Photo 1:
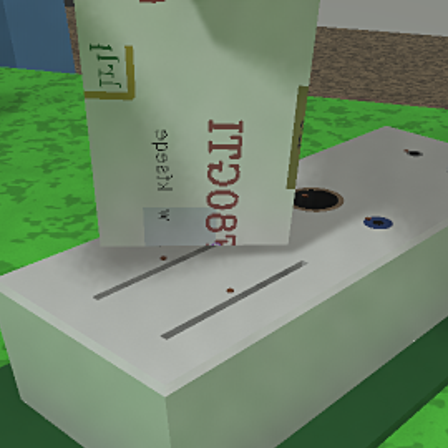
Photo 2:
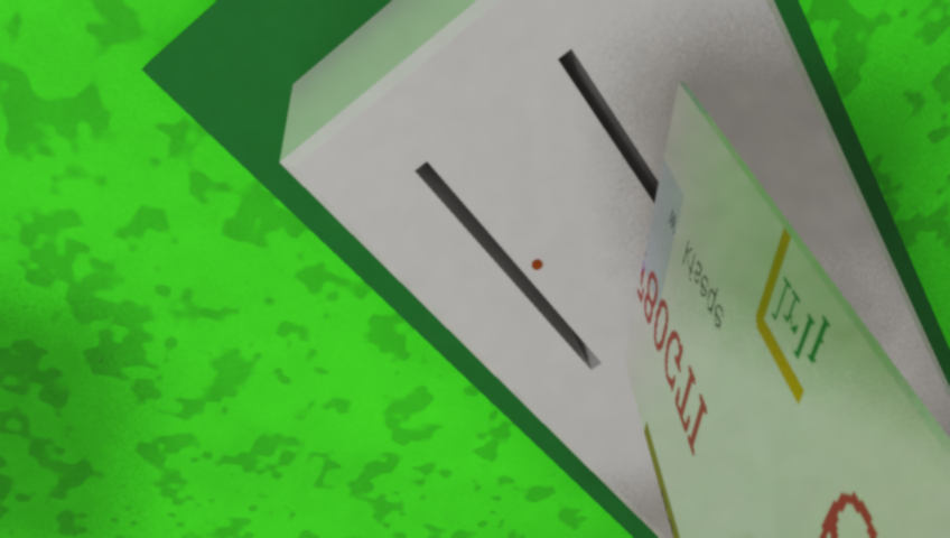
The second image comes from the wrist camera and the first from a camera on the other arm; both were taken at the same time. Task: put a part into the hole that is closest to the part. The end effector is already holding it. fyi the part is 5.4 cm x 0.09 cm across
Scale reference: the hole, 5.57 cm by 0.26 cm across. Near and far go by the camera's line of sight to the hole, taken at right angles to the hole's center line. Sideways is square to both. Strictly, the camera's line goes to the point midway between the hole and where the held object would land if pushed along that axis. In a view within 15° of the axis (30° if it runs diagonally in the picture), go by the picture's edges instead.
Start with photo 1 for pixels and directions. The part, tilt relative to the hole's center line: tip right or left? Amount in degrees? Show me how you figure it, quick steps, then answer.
Tip at [196, 245]
50 mm back along its center line: [199, 67]
If it were straight, that would be at [183, 57]
The difference has a component of 14.1 px right
At about 4.19 px/mm, that's 14.1 / 4.19 = 3.4 mm
Its rear end leans asin(3.4 / 50) = 4° that way, so its tip points left
Answer: 4° left
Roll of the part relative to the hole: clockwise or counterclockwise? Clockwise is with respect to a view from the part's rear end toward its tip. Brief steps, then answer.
Across its tip, its midline runs from [105, 246] to [283, 244]
Matched to the hole, that would run from [126, 280] to [257, 214]
So it's rolled about 38° clockwise
Answer: Clockwise
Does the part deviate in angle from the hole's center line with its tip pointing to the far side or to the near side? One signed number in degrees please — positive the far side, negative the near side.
9
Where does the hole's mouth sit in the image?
[172, 263]
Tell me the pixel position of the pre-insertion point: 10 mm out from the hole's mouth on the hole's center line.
[169, 231]
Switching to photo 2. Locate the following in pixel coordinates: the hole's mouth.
[649, 182]
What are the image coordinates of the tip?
[650, 237]
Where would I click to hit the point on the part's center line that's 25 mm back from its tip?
[688, 331]
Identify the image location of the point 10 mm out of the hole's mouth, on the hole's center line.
[673, 208]
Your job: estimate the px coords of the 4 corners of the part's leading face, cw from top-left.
[676, 90], [682, 90], [629, 353], [624, 353]
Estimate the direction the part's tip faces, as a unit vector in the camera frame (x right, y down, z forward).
[-0.01, -0.56, 0.83]
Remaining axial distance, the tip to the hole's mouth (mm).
5.8 mm
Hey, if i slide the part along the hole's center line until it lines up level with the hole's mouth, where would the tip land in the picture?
[637, 222]
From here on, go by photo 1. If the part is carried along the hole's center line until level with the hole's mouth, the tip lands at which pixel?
[198, 263]
